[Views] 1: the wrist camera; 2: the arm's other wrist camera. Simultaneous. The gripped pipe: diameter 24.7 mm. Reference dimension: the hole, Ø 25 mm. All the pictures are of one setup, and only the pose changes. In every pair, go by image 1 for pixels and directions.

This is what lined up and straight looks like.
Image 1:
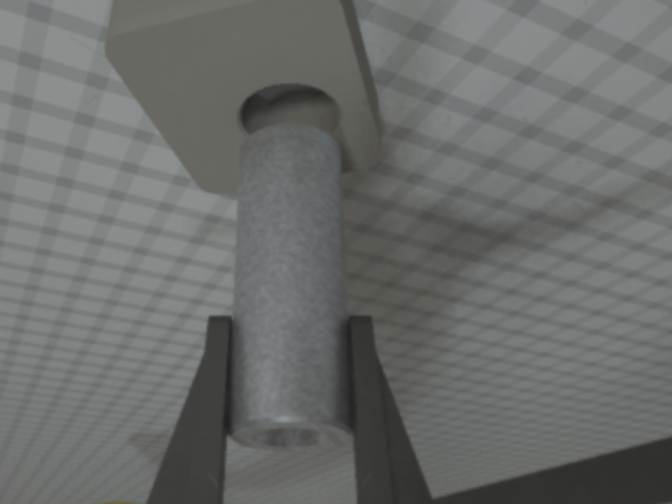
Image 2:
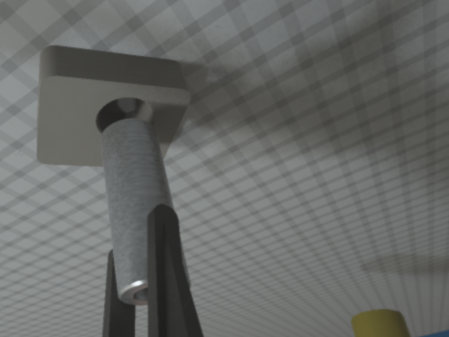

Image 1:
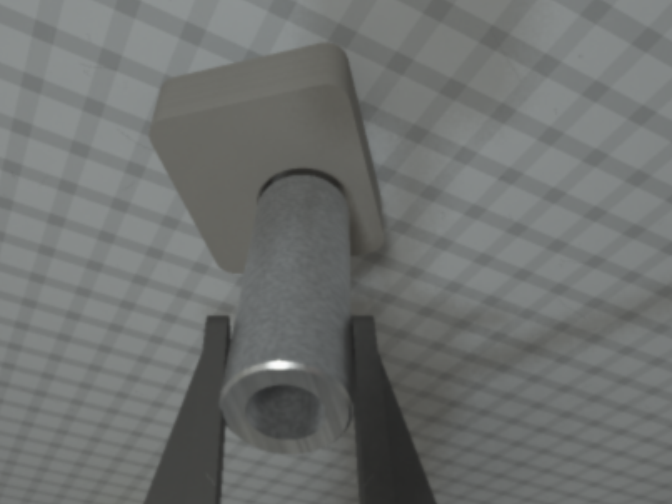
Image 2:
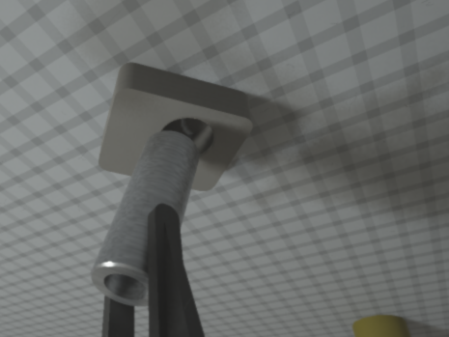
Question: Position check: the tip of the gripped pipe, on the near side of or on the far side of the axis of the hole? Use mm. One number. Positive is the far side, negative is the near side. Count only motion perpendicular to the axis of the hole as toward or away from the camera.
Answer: -8.5
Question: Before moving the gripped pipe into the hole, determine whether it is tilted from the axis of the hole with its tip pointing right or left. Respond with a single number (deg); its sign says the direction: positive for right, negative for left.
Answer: 2
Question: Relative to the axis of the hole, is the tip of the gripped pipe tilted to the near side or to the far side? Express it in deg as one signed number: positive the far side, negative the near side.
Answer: 13

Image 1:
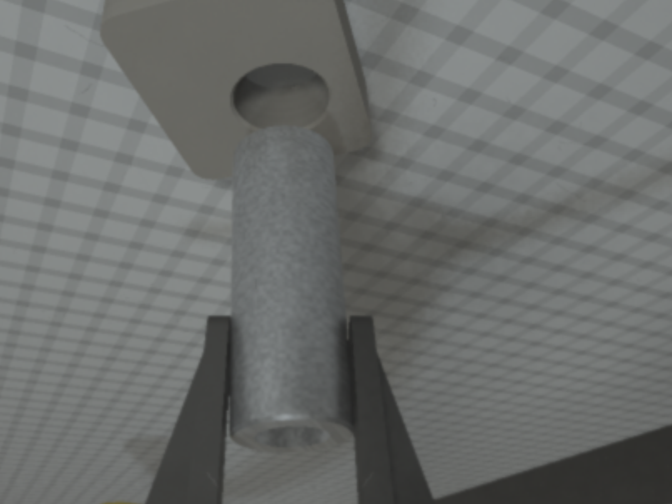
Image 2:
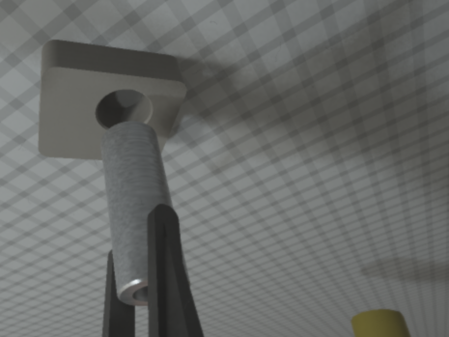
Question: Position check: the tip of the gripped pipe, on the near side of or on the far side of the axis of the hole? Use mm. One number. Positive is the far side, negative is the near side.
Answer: -0.1
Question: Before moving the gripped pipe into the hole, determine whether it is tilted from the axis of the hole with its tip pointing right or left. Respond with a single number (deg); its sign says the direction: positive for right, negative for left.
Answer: 0
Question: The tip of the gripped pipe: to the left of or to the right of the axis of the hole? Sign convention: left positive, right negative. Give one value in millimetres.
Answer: 0.0
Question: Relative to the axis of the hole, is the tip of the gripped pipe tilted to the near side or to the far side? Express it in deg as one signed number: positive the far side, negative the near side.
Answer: 0

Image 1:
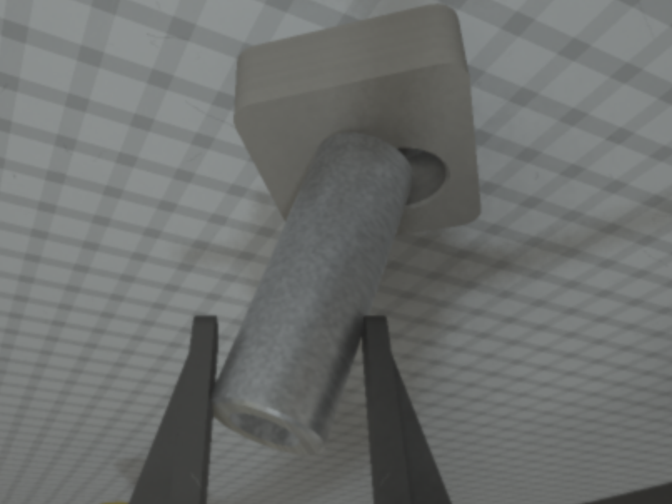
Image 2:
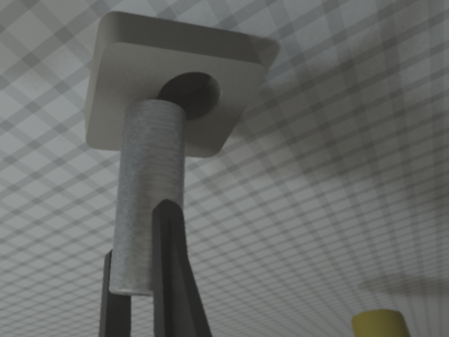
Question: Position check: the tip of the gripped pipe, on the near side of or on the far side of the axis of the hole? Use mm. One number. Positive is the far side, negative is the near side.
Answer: -12.0
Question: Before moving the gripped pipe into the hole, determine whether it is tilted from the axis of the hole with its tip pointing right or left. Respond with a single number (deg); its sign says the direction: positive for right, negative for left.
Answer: 19
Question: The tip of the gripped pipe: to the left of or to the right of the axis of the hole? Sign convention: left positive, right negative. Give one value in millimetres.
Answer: 8.3
